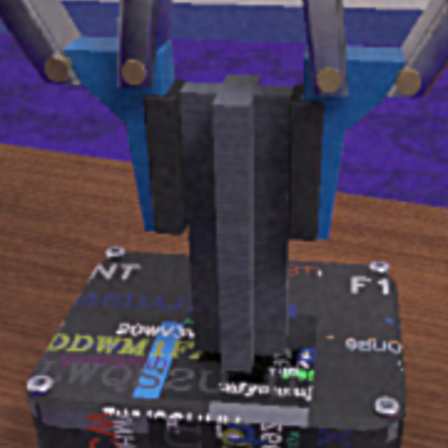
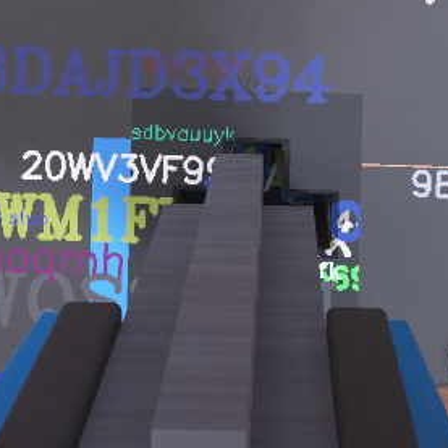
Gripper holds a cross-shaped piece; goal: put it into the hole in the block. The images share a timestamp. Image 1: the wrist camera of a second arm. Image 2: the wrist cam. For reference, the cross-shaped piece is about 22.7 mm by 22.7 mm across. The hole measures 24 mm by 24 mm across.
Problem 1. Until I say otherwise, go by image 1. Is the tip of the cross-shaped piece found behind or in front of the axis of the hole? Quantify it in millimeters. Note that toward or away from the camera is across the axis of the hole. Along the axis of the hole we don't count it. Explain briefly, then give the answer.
Image 1: tip at (241, 345), hole at (250, 352)
Image 2: tip at (238, 228), hole at (254, 221)
Let g be the gap along the axis, d the offset away from image 1's camera, and s the offset to the right in image 1
s ≈ -2.4 mm
In image 1 it looks 2.0 mm out along the axis: 0.83 g + 0.56 d = 2.0
In image 2 it looks 1.1 mm out along the axis: 0.38 g - 0.91 d - 0.16 s = 1.1
Solving: g = 2.3 mm, d = 0.2 mm
Answer: behind, 0.2 mm
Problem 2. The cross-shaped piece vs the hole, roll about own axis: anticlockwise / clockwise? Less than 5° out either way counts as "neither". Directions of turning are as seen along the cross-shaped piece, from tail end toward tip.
neither
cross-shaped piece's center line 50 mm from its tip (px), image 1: (238, 152)
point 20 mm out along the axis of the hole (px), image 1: (250, 284)
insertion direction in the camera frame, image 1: [-0.02, 0.81, 0.58]
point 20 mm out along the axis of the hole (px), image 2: (250, 285)
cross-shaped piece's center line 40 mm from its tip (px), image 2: (219, 391)
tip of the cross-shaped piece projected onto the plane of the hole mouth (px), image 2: (239, 222)
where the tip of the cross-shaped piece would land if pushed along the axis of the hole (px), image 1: (241, 352)
